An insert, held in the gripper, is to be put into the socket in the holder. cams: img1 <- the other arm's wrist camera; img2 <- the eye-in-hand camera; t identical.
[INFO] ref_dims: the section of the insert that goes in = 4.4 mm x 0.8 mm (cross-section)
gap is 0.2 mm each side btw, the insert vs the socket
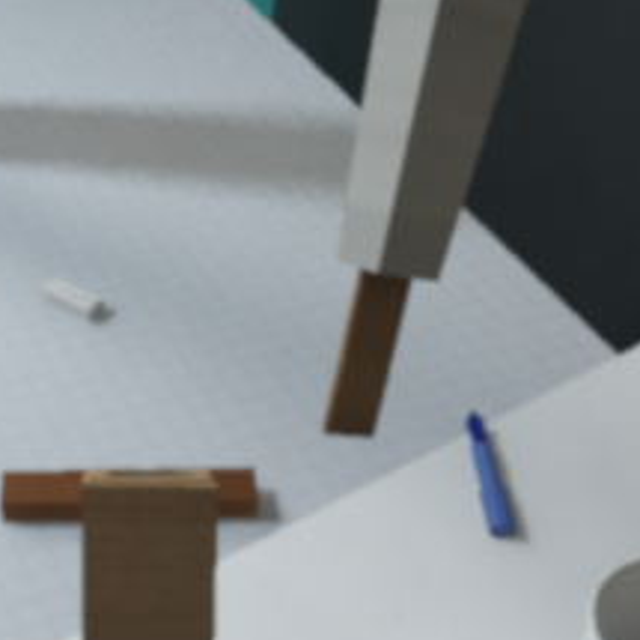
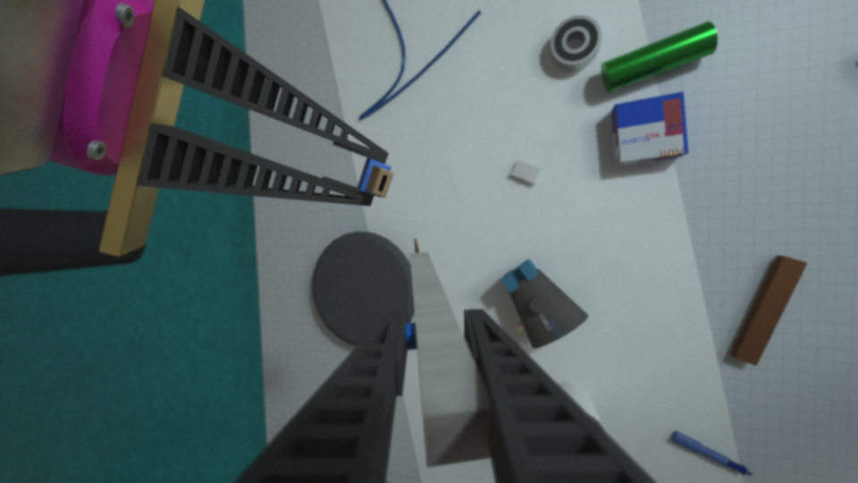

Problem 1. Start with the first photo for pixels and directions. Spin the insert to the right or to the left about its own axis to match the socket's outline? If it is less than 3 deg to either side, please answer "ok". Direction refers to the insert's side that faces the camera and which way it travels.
left

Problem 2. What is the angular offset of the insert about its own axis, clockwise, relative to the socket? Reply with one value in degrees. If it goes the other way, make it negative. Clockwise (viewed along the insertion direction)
-25.1

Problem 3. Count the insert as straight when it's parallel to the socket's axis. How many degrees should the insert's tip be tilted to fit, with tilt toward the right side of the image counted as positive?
10.6°

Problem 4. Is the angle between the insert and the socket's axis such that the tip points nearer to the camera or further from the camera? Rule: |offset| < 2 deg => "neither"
further

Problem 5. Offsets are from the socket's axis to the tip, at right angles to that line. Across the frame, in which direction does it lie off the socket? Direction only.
right

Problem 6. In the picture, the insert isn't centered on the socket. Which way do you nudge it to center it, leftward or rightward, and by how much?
Leftward, 13.2 mm

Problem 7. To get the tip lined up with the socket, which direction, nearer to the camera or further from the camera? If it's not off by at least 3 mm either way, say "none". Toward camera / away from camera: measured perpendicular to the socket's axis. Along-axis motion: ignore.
nearer
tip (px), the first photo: (347, 435)
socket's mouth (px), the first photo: (149, 473)
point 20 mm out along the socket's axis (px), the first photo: (153, 136)
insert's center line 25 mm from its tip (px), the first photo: (429, 91)
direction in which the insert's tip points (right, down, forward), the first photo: [-0.19, 0.95, 0.26]
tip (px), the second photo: (415, 244)
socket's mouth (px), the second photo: (382, 183)
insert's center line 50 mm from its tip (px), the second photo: (438, 344)
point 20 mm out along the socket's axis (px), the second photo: (396, 192)
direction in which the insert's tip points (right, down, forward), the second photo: [-0.12, -0.39, 0.91]
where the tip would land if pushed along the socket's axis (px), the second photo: (415, 244)
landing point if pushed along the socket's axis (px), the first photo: (347, 440)

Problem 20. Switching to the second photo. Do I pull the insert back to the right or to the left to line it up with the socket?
left

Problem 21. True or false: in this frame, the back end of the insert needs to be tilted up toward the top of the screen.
True

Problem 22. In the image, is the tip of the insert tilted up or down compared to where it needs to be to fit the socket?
up
